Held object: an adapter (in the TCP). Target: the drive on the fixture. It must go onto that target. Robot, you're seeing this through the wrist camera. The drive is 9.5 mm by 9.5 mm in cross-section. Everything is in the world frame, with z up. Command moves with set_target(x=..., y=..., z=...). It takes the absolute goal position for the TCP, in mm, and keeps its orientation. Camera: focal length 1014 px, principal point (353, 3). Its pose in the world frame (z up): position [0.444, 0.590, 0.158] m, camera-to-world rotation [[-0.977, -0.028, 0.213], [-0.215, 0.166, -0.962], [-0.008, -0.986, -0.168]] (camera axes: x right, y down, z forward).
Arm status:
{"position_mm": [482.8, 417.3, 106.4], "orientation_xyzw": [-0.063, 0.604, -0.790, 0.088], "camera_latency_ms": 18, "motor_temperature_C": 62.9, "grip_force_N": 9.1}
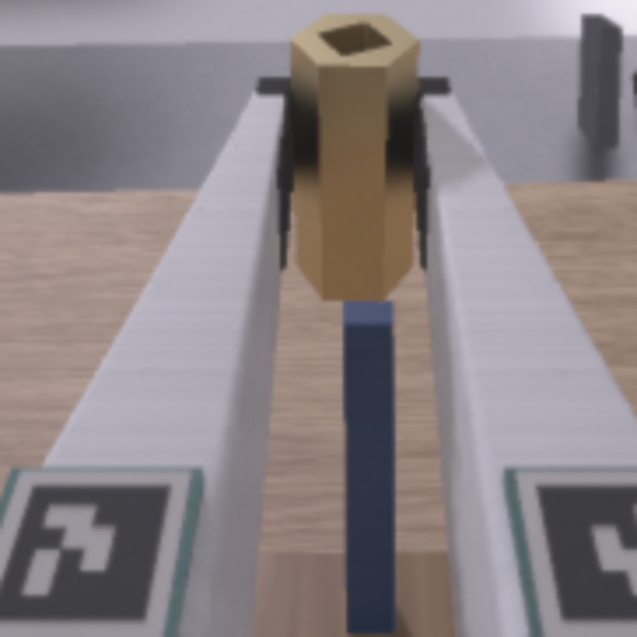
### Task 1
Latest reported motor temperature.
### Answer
62.9 C
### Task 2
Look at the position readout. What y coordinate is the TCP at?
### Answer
417.3
